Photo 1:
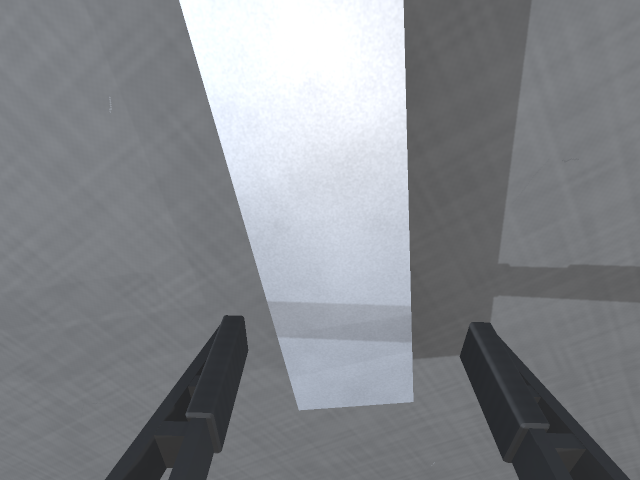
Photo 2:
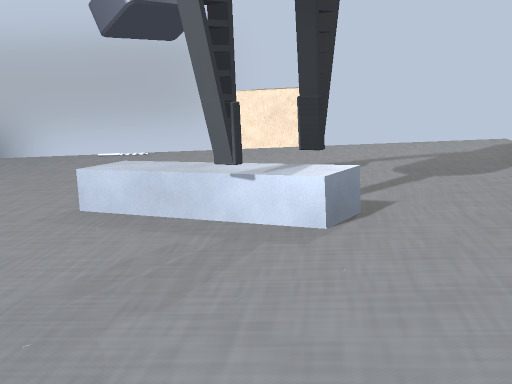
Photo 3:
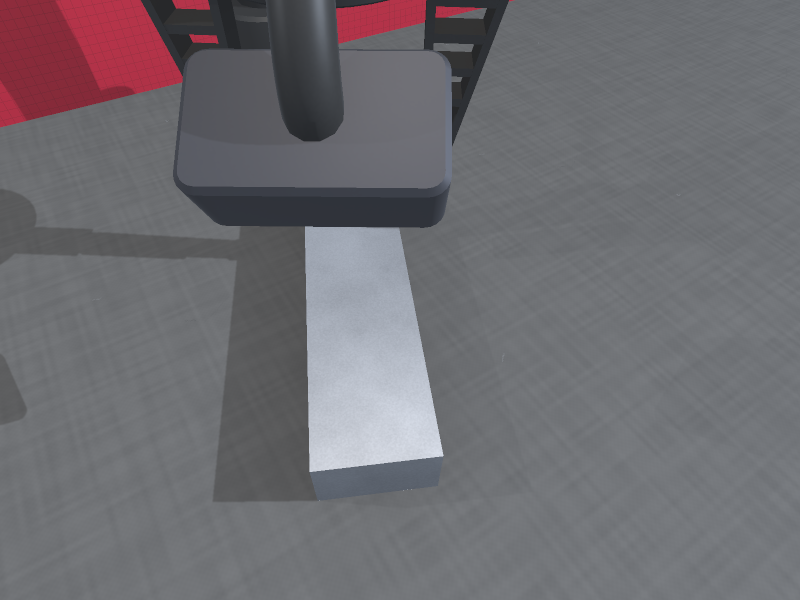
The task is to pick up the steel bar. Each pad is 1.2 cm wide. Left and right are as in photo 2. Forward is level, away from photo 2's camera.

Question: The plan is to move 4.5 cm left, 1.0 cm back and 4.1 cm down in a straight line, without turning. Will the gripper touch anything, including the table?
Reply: Yes
